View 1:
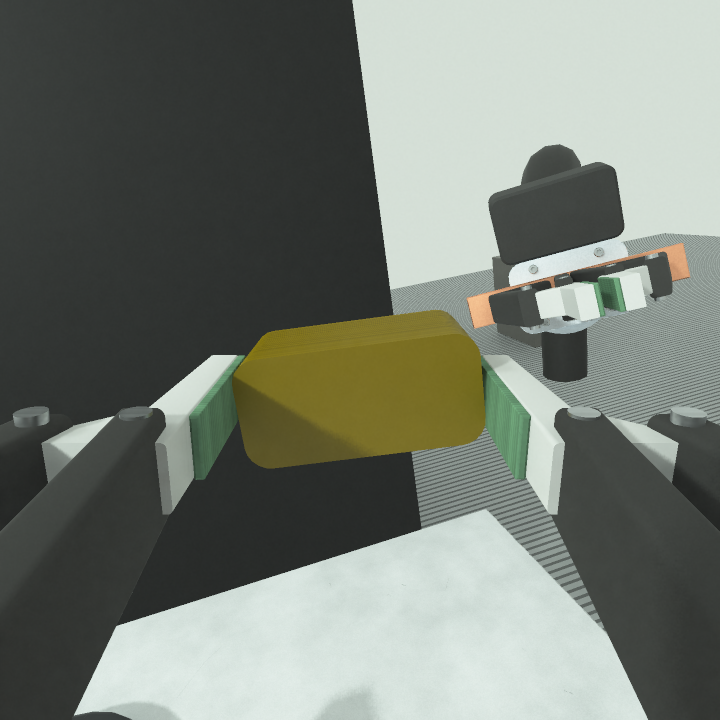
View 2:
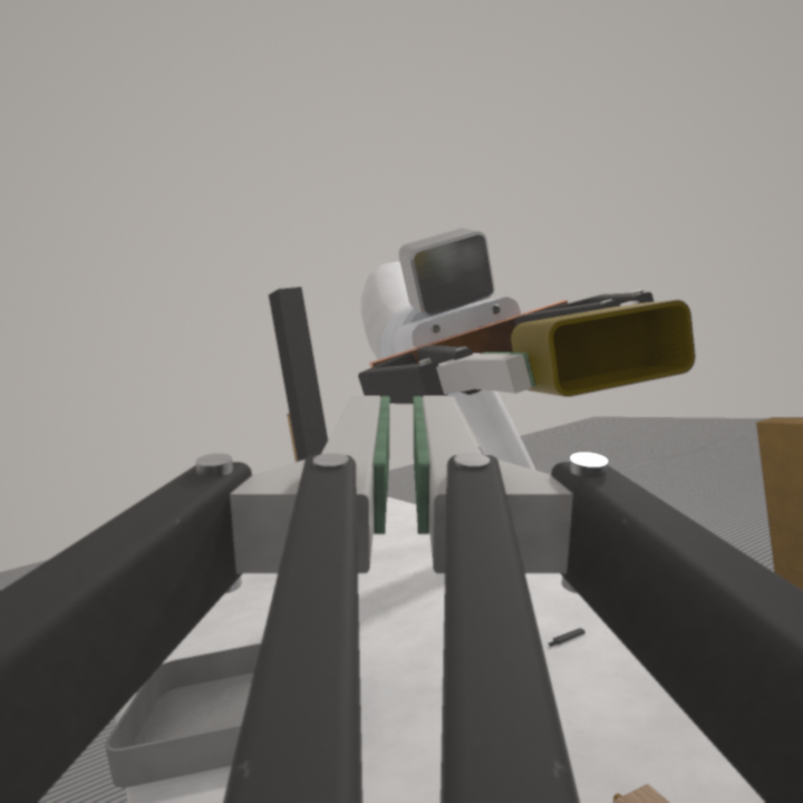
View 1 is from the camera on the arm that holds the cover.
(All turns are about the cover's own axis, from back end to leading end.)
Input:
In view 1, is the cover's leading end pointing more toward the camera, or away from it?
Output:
Away
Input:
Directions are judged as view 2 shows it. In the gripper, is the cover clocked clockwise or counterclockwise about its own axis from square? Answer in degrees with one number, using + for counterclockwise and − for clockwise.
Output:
-8
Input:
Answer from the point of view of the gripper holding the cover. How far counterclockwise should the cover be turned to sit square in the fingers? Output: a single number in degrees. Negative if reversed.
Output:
-8
